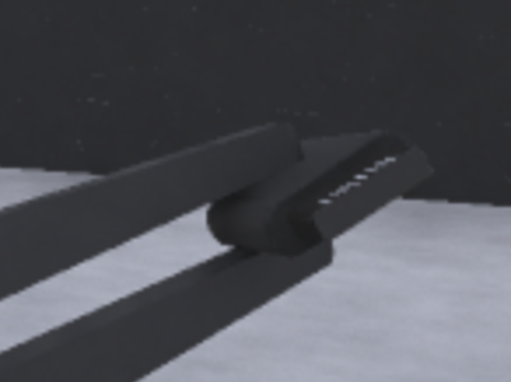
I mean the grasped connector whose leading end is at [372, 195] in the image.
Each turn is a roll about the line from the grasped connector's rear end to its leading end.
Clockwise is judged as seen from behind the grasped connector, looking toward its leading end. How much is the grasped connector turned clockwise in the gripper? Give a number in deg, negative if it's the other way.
10
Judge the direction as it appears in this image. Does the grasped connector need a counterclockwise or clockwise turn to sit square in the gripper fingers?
Clockwise
